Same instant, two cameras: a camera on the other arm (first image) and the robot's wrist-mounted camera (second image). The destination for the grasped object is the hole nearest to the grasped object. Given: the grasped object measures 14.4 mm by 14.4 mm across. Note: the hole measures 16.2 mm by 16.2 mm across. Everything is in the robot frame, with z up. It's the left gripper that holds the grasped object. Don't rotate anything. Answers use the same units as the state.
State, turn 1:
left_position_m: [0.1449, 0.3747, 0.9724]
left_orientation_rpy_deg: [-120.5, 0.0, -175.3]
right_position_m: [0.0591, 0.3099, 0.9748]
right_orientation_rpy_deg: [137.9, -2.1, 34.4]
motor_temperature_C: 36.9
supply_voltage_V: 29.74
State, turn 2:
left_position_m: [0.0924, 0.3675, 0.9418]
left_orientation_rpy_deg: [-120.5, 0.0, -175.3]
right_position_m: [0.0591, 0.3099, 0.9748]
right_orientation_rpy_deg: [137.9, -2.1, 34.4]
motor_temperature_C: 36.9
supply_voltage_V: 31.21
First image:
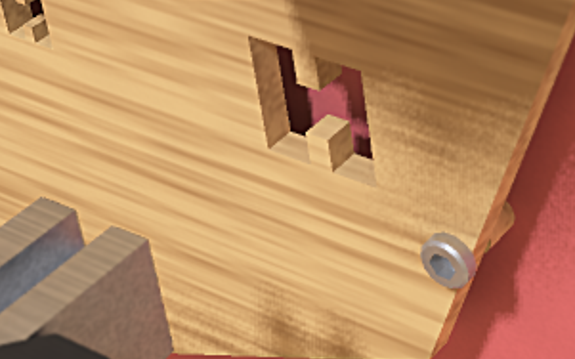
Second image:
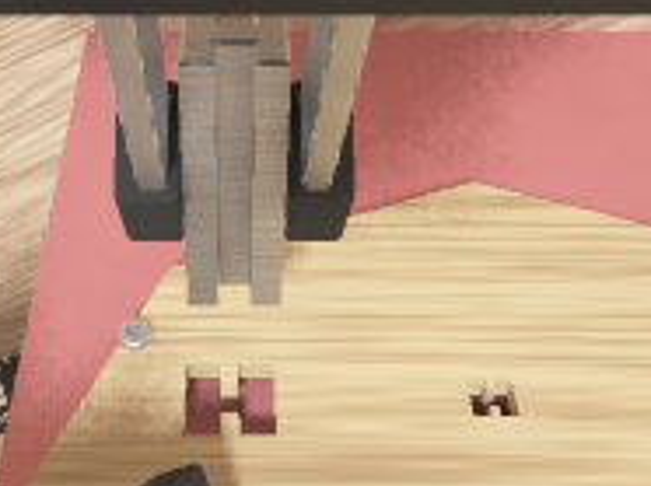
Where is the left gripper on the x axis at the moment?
0.0924 m

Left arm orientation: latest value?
[-120.5, 0.0, -175.3]
